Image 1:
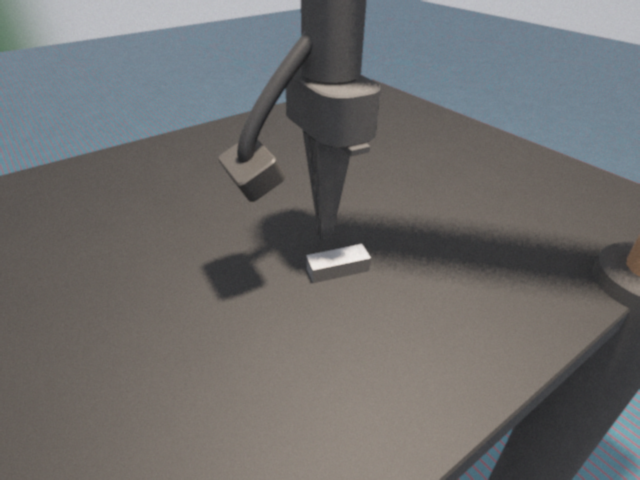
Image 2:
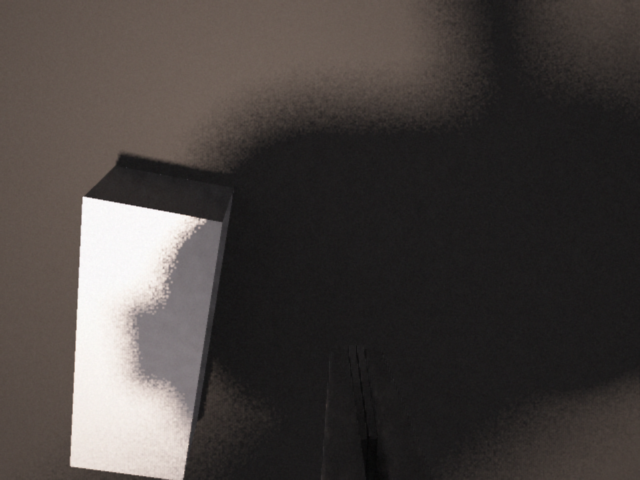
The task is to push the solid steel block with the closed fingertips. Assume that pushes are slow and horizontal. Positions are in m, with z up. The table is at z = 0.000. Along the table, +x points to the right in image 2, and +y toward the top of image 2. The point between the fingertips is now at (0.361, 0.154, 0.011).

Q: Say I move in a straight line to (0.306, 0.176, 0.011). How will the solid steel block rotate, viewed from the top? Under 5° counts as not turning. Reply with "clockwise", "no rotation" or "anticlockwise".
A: anticlockwise
